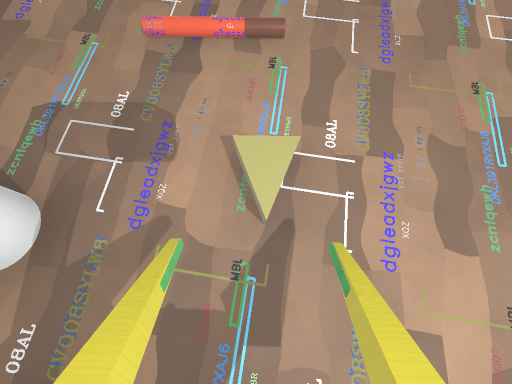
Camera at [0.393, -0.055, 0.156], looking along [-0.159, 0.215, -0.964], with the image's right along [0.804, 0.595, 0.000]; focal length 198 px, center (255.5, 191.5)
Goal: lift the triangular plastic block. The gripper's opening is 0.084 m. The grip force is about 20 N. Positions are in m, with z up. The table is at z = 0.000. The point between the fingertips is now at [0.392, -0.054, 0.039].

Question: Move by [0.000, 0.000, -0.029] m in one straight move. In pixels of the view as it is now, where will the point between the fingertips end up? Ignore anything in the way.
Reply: [256, 244]

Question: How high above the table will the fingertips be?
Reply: 0.010 m

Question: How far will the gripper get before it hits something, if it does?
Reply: All the way

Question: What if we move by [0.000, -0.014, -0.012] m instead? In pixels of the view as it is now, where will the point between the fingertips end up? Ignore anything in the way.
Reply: [242, 263]

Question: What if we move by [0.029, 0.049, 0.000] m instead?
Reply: [342, 206]
